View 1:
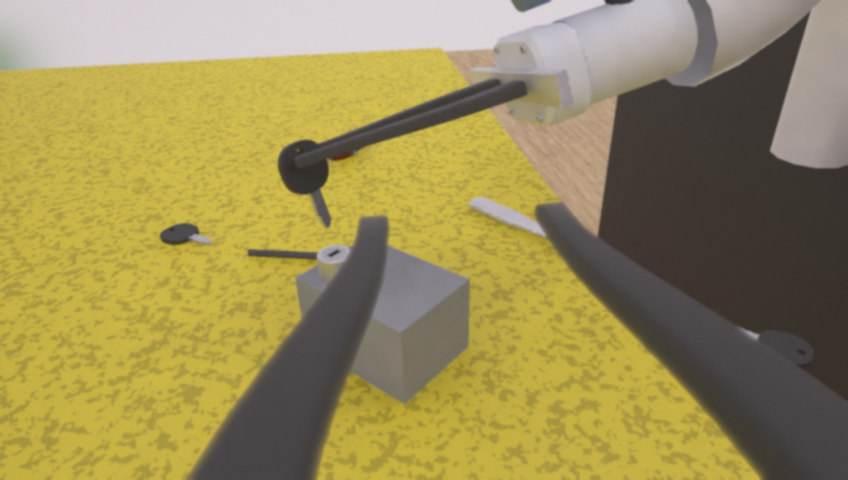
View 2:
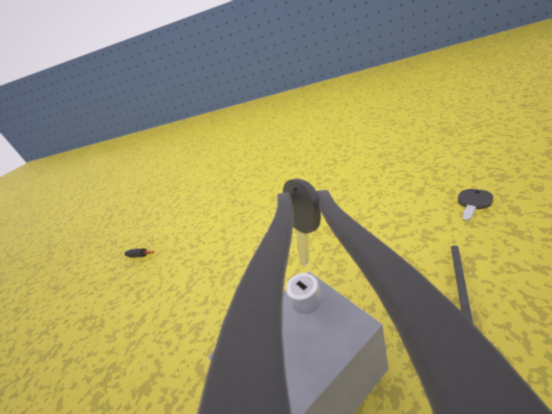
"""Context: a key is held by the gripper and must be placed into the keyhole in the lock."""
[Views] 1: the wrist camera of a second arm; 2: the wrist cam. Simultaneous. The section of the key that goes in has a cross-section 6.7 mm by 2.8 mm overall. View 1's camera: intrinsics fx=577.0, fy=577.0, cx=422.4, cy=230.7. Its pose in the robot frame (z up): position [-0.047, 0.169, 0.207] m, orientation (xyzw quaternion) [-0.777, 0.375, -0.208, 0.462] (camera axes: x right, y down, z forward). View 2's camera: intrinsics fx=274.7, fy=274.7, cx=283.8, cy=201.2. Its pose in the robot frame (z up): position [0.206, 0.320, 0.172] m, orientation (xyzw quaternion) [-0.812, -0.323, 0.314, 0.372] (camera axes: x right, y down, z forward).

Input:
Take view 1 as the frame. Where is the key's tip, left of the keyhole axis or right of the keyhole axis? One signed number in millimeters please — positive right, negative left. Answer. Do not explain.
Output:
-1.9
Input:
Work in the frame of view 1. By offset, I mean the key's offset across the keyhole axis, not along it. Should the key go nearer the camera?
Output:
Yes
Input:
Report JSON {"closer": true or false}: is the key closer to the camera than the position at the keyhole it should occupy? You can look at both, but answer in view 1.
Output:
{"closer": false}
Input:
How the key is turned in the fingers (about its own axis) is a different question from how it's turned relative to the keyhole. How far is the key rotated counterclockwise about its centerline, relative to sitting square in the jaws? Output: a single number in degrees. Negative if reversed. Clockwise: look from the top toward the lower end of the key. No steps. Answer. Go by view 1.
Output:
+31.8
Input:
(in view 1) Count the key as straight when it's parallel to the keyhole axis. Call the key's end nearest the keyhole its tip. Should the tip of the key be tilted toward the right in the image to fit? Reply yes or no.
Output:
no
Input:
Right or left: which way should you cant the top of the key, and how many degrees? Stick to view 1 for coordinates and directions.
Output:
Right, 13.4 degrees
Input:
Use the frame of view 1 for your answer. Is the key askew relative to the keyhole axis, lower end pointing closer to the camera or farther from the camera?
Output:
Closer
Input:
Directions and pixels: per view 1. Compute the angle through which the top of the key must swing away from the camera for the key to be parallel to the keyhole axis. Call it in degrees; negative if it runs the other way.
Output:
-11.2
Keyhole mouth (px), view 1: (334, 253)
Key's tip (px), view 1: (327, 227)
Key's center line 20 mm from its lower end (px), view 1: (312, 190)
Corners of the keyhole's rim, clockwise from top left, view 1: (326, 255), (337, 249), (341, 251), (331, 257)
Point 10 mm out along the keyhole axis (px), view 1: (332, 236)
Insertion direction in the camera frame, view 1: [0.02, 0.87, 0.49]
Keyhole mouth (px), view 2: (301, 285)
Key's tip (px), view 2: (303, 264)
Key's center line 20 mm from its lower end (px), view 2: (301, 229)
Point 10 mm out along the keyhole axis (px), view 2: (297, 272)
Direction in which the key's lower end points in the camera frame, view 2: [0.07, 0.94, 0.34]
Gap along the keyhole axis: 13.0 mm
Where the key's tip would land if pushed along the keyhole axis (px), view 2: (309, 281)
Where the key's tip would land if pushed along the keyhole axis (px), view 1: (329, 249)
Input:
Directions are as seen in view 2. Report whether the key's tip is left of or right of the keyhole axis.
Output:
Right
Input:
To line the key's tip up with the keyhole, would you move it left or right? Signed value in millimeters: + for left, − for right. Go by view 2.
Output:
+4.5
